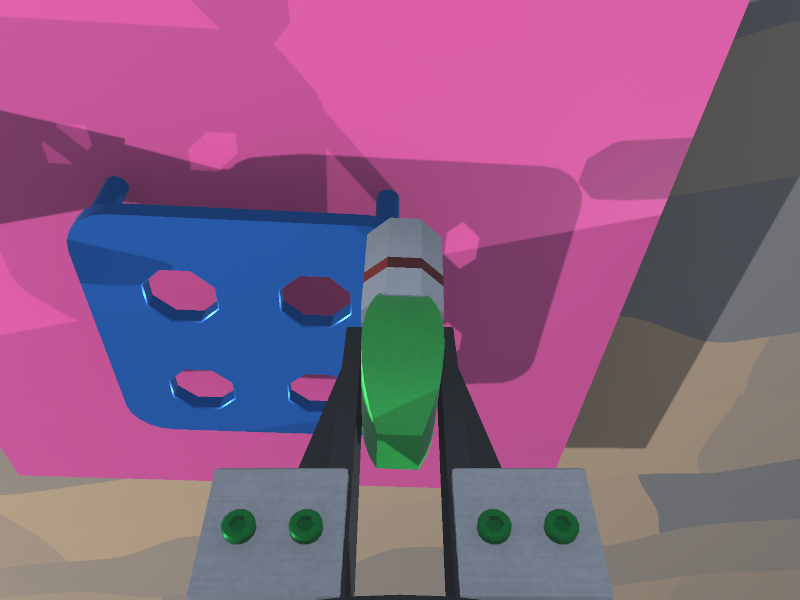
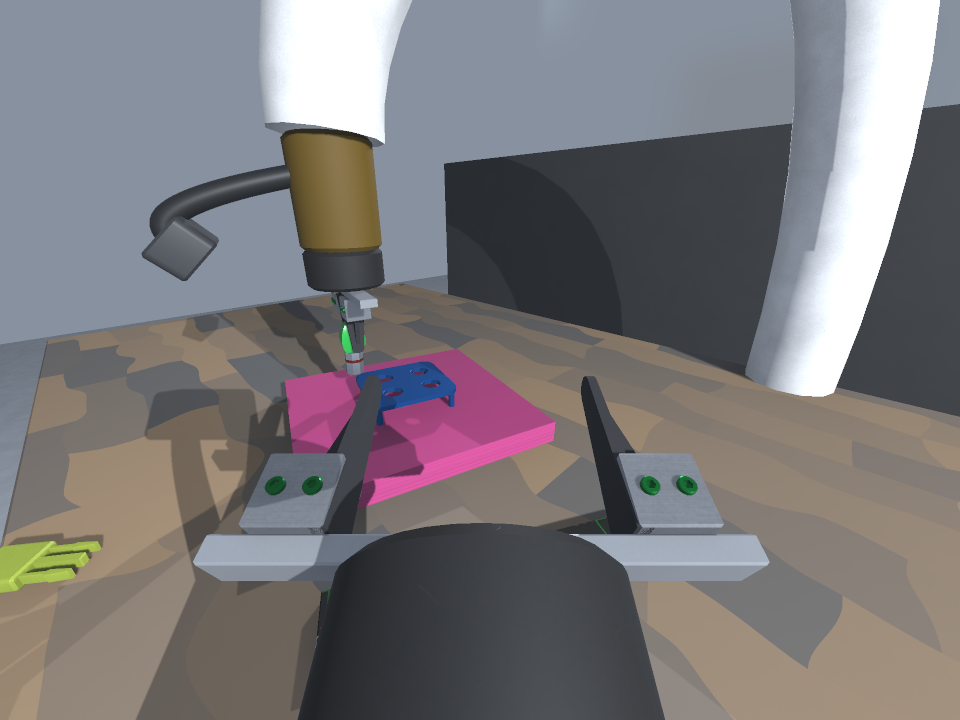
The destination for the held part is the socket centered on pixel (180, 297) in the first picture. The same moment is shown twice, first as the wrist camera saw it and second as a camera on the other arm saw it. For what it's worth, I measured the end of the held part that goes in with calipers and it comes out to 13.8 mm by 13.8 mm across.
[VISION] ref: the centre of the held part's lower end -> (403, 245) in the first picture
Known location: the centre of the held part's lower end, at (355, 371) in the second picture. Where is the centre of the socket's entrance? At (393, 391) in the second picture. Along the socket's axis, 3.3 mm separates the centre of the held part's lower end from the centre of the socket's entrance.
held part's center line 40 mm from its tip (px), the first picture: (399, 426)
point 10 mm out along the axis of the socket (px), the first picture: (168, 332)
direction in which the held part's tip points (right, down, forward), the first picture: [0.02, -0.73, 0.69]
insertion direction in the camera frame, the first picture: [0.00, -0.70, 0.71]
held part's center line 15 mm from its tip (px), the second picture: (353, 355)
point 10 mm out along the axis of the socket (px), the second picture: (392, 380)
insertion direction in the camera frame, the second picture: [0.00, 0.92, 0.39]
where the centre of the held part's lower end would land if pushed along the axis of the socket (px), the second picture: (355, 375)
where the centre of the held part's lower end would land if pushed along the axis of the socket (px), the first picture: (403, 234)
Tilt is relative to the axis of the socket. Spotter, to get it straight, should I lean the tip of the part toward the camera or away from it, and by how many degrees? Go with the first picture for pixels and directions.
Away from the camera, 2.5°
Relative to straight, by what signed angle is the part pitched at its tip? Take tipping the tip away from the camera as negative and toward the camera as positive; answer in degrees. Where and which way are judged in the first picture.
+2.5°
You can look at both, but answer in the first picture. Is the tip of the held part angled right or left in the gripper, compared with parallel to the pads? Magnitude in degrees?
right, 1.3°
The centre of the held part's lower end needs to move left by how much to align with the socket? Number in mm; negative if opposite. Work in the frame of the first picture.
41.3
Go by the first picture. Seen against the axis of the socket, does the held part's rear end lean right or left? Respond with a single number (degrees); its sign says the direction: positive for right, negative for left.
-0.6
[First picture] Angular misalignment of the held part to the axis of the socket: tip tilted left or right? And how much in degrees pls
right, 0.6°
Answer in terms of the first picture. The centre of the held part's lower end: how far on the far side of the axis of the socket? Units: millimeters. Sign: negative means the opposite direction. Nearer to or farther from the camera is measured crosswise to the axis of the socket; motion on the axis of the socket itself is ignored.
-28.1
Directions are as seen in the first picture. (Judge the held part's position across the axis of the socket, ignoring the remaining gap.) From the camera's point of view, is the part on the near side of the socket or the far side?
The near side.
